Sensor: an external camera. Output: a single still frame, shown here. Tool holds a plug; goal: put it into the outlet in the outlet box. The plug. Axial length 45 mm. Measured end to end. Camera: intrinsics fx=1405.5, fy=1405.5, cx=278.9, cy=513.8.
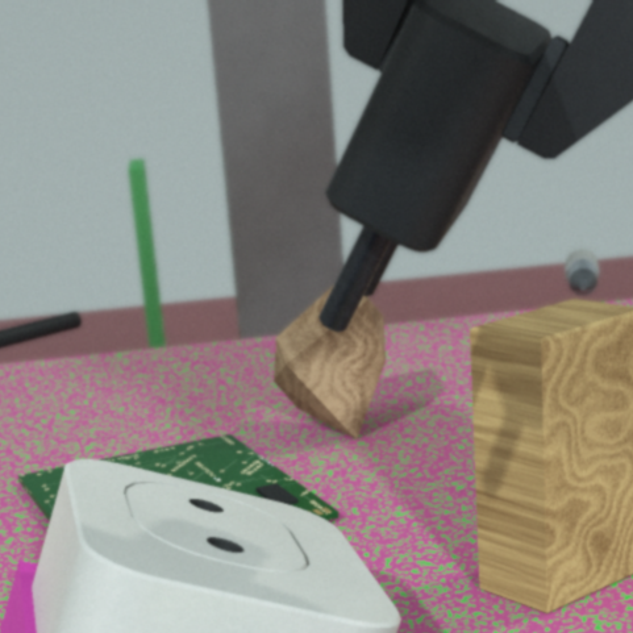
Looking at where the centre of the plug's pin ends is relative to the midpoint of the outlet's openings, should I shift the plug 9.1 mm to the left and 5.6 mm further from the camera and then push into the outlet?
Not yet. Tilt the plug's rear end 8 degrees to the left and 14 degrees further from the camera, pivoting on its tip. Roll it 23 degrees anticlockwise, as seen from its rear end. Then make that move, and slide it straight in.

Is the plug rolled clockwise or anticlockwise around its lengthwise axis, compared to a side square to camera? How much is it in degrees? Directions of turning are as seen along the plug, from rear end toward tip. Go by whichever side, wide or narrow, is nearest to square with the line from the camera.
clockwise, 4 degrees
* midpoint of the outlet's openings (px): [215, 524]
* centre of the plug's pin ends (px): [345, 307]
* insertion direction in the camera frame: [-0.30, 0.92, 0.26]
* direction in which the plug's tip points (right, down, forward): [-0.40, 0.78, 0.47]
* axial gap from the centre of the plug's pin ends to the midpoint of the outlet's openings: 39.4 mm
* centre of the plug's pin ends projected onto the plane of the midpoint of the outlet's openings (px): [267, 551]
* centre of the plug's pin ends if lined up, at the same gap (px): [289, 285]
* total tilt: 16 degrees
